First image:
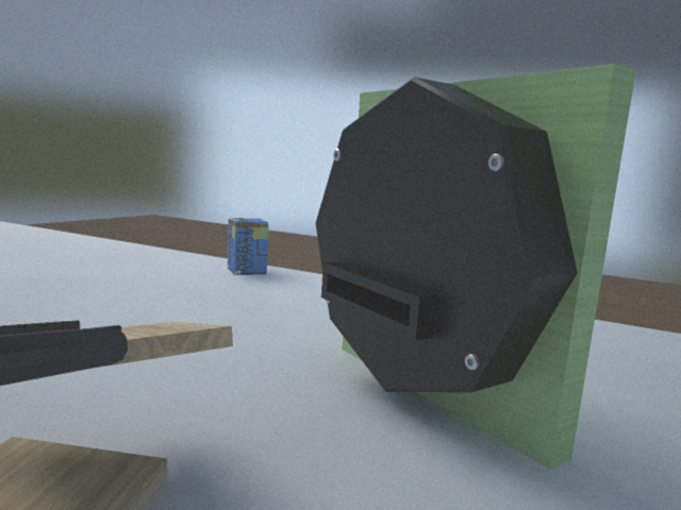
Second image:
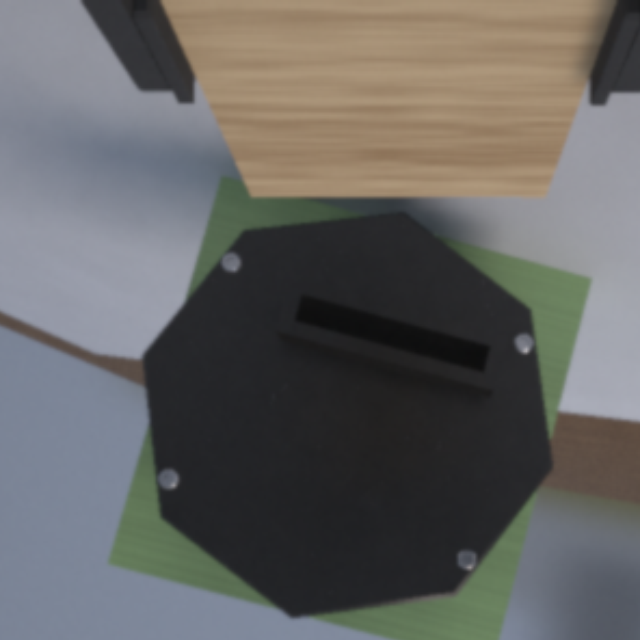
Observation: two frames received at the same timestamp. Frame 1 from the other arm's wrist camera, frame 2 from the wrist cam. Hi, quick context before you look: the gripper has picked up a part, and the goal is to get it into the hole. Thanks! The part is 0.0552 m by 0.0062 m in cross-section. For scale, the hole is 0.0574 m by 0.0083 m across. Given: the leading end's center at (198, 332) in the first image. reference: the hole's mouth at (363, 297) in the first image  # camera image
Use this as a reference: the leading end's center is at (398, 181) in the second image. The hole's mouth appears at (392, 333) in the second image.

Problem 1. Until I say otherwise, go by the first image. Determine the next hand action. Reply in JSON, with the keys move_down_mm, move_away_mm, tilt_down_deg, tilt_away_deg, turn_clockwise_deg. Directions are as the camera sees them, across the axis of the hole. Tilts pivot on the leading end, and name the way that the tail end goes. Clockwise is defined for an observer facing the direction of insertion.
{"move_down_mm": -5.6, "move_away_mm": -1.3, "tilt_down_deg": 0, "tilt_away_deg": 2, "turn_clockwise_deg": 15}
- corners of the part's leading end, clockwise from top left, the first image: (171, 321), (231, 325), (233, 346), (172, 337)
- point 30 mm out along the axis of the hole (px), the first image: (301, 304)
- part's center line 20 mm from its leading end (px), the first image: (138, 340)
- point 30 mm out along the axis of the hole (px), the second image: (393, 294)
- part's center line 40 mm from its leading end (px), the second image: (390, 8)
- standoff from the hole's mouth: 70.5 mm
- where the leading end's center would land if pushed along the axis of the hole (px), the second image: (396, 314)
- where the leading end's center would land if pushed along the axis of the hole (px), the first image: (363, 311)
